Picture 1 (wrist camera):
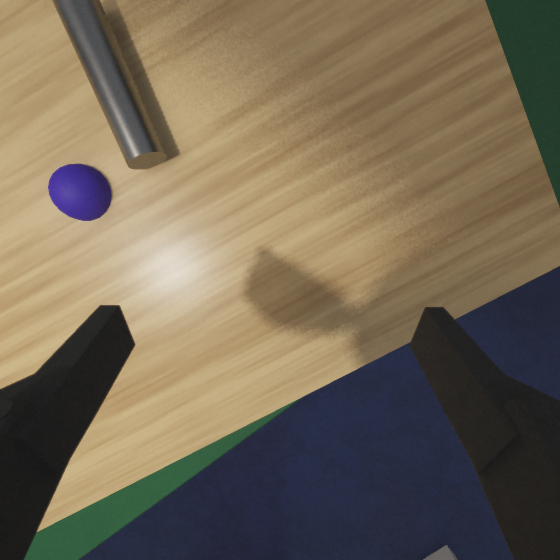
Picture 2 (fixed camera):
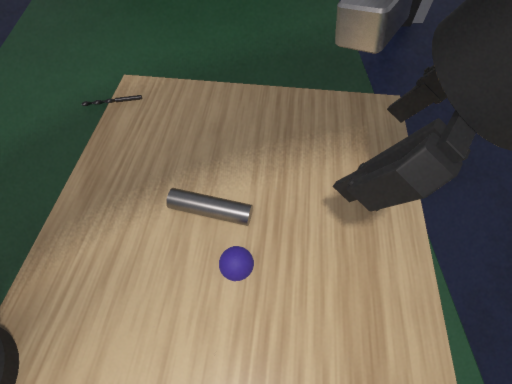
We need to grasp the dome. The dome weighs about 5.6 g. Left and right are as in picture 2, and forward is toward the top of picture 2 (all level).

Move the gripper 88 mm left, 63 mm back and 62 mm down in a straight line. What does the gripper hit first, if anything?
Nothing
